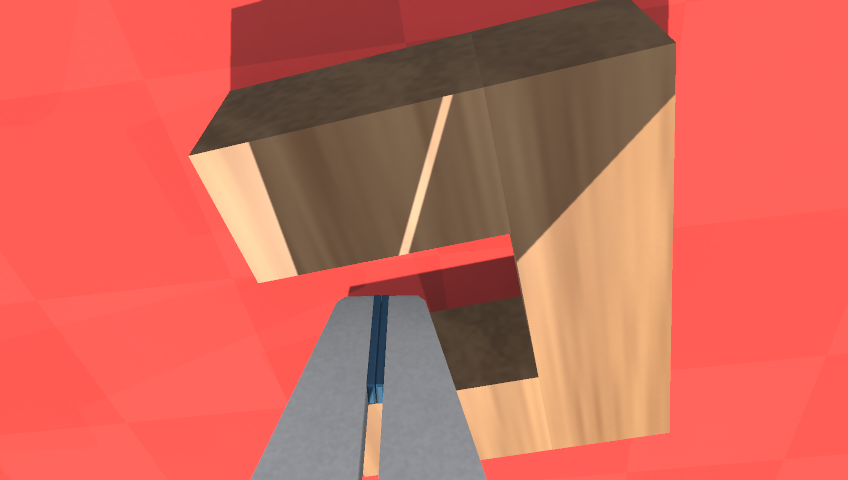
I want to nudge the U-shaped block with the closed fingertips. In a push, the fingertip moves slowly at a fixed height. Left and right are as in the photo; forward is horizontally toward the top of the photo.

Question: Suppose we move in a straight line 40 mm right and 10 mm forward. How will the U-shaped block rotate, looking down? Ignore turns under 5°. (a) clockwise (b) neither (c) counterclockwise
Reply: b

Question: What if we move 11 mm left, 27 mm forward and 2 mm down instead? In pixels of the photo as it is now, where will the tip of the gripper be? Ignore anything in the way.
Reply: (297, 148)

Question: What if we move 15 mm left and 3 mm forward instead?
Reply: (284, 292)

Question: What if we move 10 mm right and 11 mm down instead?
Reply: (441, 261)
